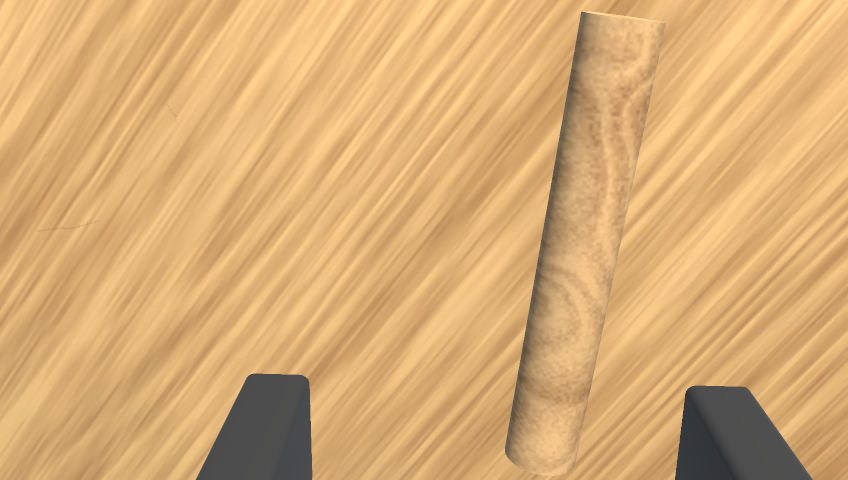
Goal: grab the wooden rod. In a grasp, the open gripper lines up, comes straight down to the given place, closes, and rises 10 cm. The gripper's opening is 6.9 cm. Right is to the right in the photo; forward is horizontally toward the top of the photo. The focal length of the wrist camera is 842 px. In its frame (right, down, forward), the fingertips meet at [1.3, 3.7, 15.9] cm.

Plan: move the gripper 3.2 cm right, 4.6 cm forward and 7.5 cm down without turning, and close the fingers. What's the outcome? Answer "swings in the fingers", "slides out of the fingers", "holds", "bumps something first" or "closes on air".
closes on air

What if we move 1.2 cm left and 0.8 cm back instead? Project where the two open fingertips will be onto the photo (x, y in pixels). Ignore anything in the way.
[251, 462] and [611, 473]

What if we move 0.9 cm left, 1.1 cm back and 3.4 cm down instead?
[299, 392] and [598, 400]

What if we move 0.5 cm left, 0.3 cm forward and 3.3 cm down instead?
[310, 342] and [617, 350]
